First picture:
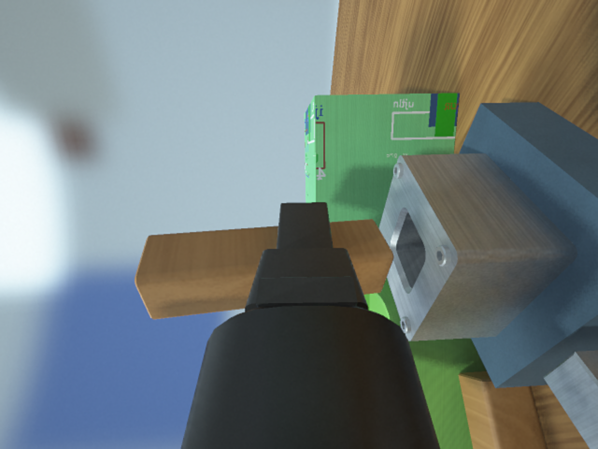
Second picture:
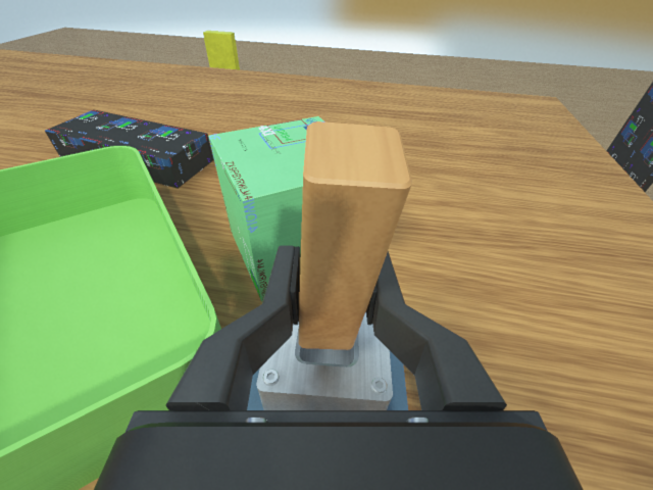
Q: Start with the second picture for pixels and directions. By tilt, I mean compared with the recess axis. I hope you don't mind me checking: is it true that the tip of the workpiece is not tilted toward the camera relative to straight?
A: Yes

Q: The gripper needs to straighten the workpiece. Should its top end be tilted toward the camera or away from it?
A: away

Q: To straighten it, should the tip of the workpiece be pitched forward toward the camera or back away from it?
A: The tip should be pitched forward toward the camera.

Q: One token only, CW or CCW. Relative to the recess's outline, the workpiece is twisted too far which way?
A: CCW

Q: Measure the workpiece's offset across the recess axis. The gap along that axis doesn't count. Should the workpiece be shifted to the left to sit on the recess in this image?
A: No

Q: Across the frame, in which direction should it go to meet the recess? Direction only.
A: right

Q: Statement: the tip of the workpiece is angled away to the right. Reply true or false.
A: false

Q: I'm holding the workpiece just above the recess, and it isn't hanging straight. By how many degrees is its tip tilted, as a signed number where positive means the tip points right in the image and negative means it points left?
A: -3°

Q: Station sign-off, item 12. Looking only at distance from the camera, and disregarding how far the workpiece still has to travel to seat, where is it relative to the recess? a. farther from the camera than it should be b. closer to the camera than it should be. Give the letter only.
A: b
